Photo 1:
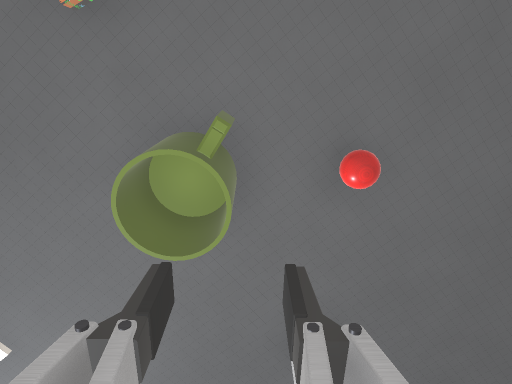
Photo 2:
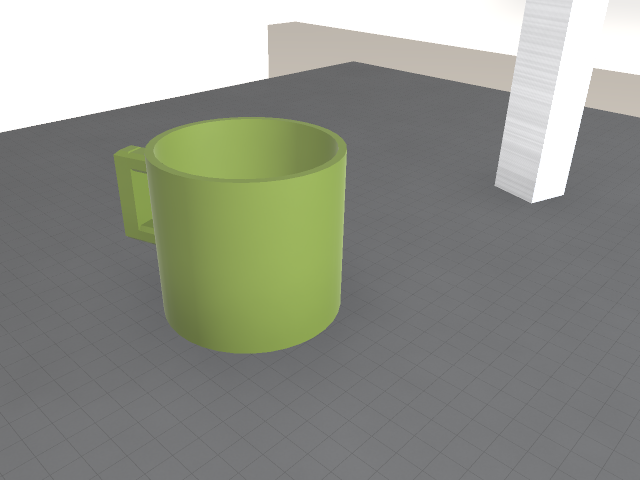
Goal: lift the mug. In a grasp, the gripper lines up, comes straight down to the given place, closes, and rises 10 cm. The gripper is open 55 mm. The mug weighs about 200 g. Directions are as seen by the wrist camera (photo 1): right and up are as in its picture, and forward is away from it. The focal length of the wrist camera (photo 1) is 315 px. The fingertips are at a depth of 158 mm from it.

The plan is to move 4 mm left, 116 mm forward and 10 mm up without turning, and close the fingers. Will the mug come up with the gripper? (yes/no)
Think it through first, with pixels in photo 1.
Open fingertips: [203, 232] and [266, 233]
Their height above the table: 31 mm
Way in: a finger hits the mug at [187, 254].
Answer: no

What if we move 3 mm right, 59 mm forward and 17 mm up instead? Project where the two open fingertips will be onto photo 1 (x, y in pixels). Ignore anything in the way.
[199, 233] and [280, 234]

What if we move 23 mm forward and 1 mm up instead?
[184, 269] and [280, 270]

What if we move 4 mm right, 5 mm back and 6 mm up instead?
[179, 272] and [293, 274]

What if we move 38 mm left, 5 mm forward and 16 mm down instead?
[103, 310] and [210, 311]
